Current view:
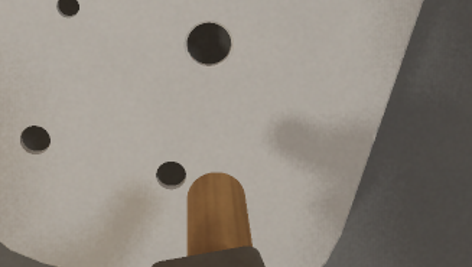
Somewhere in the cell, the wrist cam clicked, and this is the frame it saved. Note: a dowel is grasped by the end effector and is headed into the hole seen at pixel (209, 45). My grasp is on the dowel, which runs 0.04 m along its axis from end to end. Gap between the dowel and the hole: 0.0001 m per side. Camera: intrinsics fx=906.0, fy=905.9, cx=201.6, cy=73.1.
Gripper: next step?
Shift the dowel 8 mm nearer to the camera. Then slide it straight in.
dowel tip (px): (216, 199)
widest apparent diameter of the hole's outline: 45 px
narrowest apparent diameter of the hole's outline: 43 px
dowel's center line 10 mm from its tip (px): (219, 241)
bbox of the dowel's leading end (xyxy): [187, 172, 245, 225]
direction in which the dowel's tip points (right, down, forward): [-0.02, -0.30, 0.95]
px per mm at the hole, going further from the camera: 6.4
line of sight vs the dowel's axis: 25 degrees
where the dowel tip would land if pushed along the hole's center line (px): (211, 97)
